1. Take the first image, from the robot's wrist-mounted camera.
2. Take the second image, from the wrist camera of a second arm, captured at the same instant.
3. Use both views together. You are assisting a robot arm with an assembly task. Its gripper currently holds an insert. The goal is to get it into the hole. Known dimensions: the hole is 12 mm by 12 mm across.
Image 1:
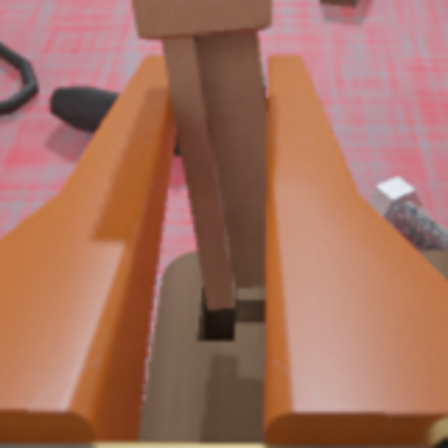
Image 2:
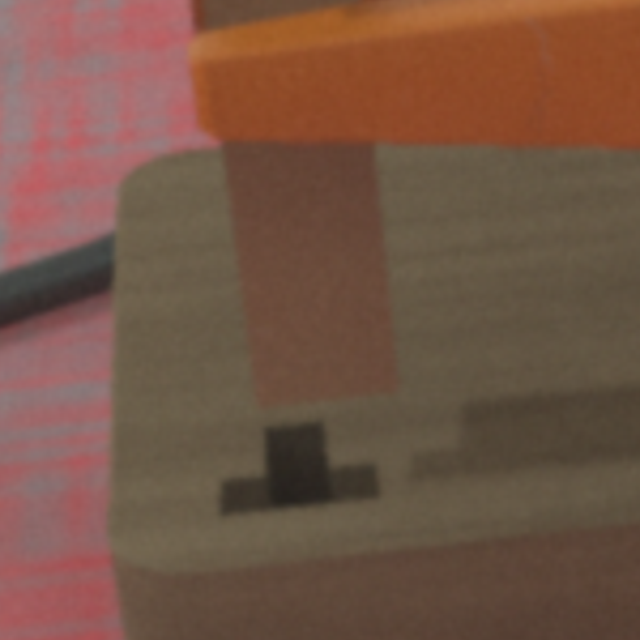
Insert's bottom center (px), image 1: [248, 279]
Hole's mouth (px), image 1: [242, 311]
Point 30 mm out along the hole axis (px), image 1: [239, 131]
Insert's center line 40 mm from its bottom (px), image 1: [209, 12]
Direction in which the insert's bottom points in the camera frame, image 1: [0.11, 0.86, 0.49]
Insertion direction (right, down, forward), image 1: [0.01, 0.87, 0.49]
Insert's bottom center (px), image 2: [324, 359]
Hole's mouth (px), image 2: [296, 464]
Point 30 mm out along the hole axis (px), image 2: [251, 107]
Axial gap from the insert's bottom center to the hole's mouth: 8.3 mm
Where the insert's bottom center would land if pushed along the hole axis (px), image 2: [335, 453]
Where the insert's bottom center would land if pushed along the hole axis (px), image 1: [248, 326]
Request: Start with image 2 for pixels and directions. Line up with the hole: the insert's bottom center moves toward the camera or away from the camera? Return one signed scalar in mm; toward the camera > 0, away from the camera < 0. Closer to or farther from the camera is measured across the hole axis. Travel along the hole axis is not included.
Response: 0.9
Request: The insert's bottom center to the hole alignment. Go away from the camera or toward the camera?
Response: Toward
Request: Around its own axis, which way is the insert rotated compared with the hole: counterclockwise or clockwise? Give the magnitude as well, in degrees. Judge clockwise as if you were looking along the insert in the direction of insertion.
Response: 0 degrees
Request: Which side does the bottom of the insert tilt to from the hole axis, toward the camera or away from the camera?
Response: Away
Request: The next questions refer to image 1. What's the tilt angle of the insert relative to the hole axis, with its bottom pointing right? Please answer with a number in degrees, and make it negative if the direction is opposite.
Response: 6
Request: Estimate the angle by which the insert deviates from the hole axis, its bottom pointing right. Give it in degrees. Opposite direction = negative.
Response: 6
